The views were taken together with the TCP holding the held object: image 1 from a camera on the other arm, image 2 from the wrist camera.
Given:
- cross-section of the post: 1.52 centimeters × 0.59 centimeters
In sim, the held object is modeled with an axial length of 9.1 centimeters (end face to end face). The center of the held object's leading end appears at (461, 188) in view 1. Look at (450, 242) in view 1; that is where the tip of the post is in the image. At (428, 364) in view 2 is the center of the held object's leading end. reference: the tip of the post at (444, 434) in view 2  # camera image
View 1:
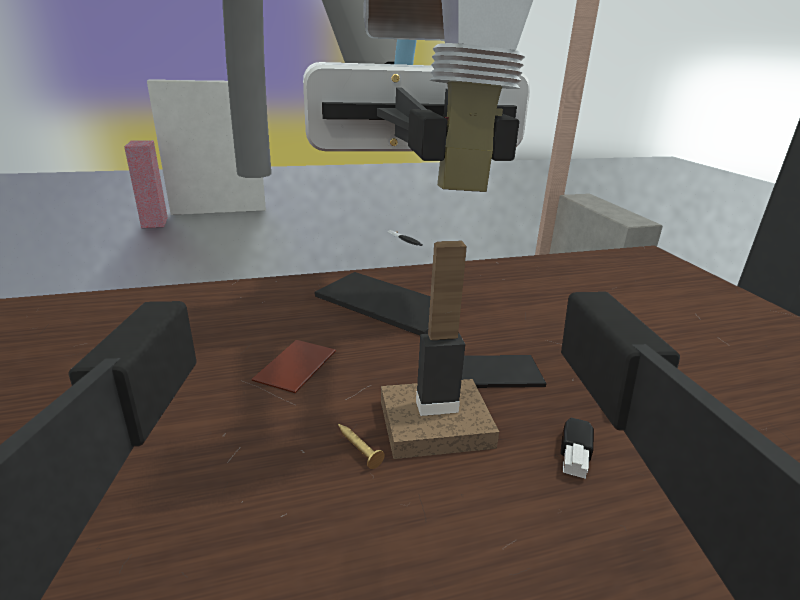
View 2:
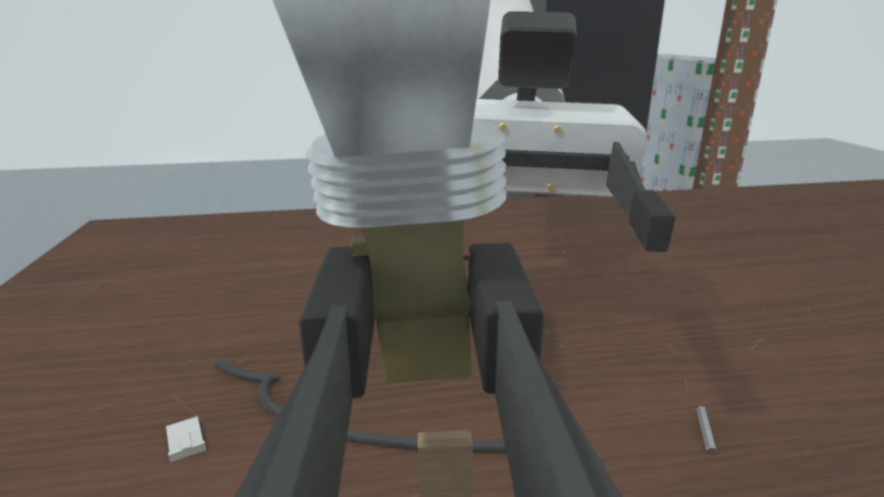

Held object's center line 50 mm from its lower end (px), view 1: (476, 74)
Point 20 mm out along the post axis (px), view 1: (453, 202)
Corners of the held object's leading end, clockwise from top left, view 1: (436, 185), (479, 188), (487, 192), (442, 189)
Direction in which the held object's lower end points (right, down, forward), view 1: [-0.08, 0.93, 0.35]
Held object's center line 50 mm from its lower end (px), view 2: (409, 181)
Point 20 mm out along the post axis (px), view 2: (444, 375)
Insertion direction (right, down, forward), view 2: [0.01, 0.92, 0.38]
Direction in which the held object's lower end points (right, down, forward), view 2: [0.07, 0.88, 0.47]
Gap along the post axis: 25.6 mm
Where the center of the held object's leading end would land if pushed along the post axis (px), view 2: (430, 443)
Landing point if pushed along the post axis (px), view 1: (457, 239)
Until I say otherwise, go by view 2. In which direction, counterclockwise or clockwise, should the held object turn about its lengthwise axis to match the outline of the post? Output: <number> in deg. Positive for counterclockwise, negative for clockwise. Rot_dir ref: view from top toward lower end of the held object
+1.4
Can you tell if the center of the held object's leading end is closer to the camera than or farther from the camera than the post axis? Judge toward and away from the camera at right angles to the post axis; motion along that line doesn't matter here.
Closer
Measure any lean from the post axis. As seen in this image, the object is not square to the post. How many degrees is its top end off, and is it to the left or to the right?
3.8 degrees, to the left
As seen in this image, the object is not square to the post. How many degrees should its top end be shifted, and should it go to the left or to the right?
3.8 degrees, to the right
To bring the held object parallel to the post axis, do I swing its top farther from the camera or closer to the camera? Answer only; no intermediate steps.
Farther
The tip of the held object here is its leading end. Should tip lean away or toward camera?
toward
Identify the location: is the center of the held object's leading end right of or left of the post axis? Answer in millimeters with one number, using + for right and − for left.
-4.1
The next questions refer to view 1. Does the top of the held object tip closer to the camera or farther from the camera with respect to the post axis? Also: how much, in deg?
Farther, 6.3°
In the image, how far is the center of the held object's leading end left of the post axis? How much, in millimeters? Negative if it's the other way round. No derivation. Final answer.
-3.1
